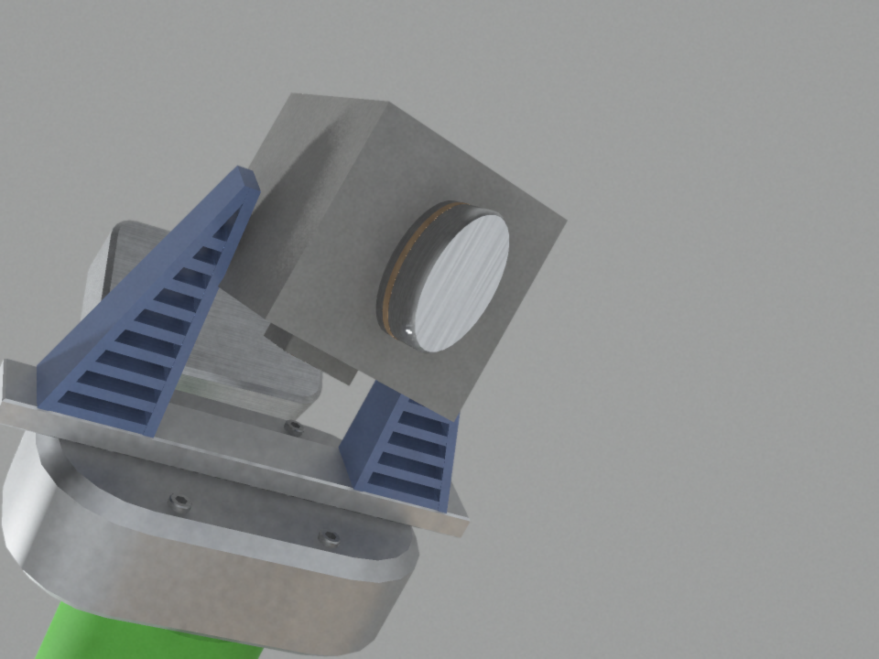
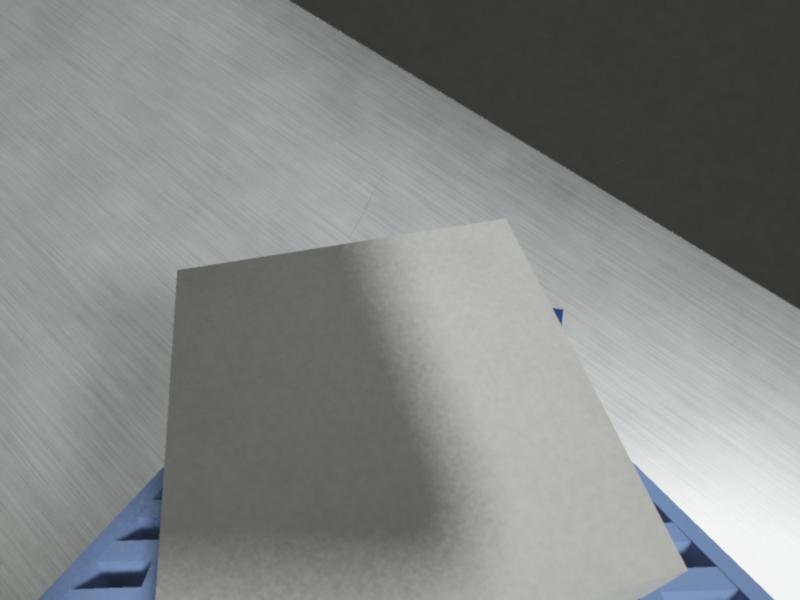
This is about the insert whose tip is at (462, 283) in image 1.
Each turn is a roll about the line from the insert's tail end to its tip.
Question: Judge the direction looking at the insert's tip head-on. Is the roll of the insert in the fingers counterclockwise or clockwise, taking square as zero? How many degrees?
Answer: clockwise, 11 deg
